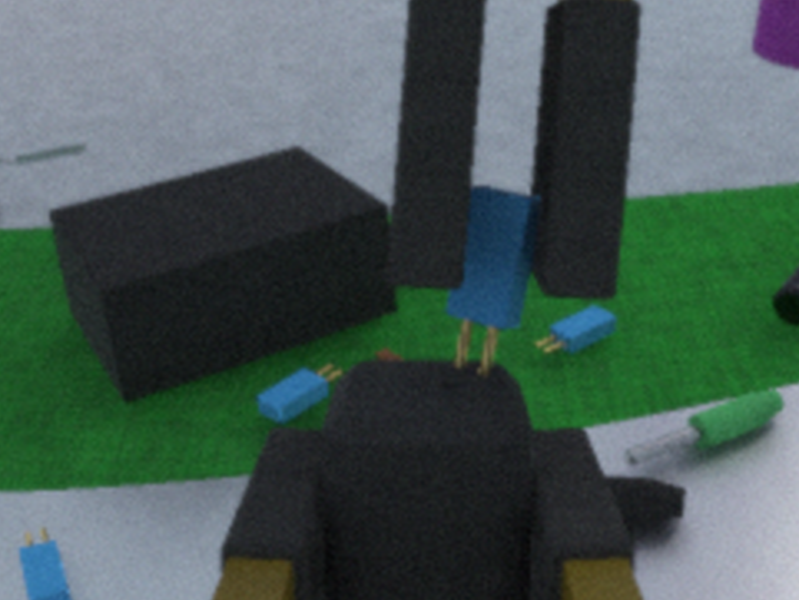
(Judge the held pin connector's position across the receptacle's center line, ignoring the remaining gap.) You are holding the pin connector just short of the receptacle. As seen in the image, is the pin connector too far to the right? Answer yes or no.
Yes
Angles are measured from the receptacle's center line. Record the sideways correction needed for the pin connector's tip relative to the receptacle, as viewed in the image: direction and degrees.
Right, 11°
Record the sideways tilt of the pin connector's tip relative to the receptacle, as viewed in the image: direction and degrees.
Left, 11°
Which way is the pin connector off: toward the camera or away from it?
Away from the camera, 4 mm.
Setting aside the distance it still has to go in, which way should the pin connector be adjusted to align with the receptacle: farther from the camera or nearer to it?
Nearer
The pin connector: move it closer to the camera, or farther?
Closer
